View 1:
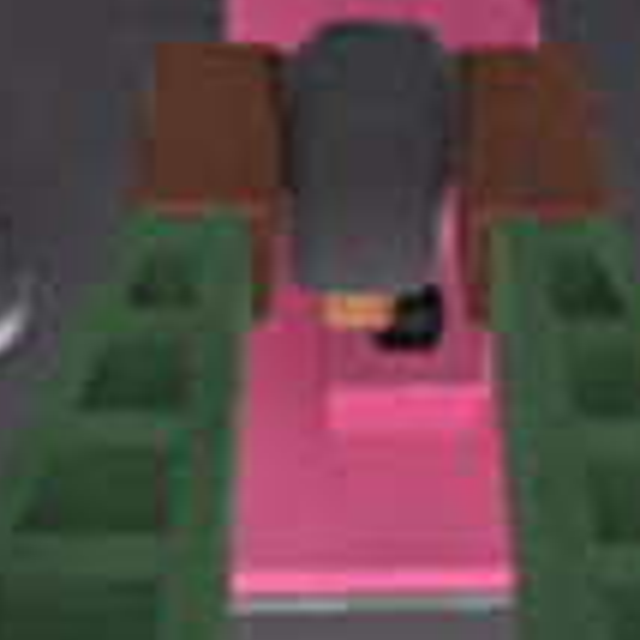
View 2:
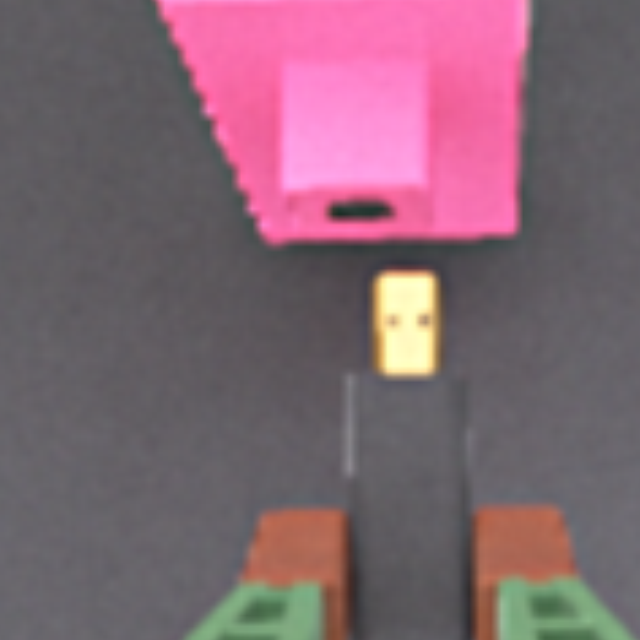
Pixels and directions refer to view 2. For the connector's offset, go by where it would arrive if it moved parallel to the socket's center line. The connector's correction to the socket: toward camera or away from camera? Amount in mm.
Away from camera, 1 mm.
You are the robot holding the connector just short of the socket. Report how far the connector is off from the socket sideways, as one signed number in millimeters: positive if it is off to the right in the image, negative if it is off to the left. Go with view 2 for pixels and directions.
+6 mm
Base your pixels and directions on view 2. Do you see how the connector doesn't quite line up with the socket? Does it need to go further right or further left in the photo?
It needs to go further left.
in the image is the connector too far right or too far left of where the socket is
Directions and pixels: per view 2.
too far right
